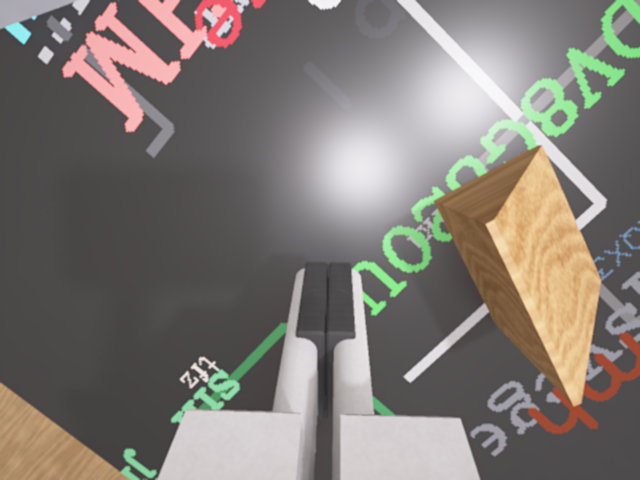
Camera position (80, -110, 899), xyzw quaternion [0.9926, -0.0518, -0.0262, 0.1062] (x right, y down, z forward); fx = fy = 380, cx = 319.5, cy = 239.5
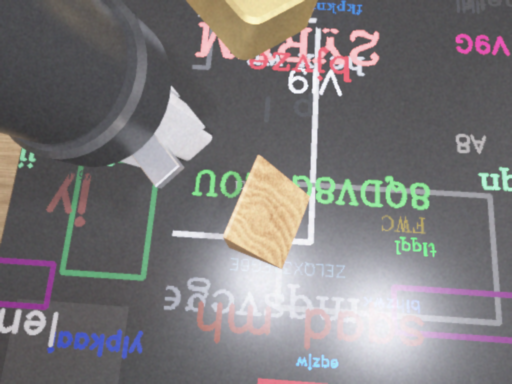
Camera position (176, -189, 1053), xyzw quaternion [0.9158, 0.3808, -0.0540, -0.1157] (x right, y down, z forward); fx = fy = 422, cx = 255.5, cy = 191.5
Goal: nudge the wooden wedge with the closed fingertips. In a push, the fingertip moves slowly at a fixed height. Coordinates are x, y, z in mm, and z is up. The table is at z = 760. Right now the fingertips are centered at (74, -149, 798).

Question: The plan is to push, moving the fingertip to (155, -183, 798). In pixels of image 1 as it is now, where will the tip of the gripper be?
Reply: (622, 388)

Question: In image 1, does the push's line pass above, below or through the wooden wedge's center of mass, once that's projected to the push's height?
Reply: Below it

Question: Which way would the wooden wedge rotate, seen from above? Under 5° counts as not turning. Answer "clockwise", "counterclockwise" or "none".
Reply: counterclockwise
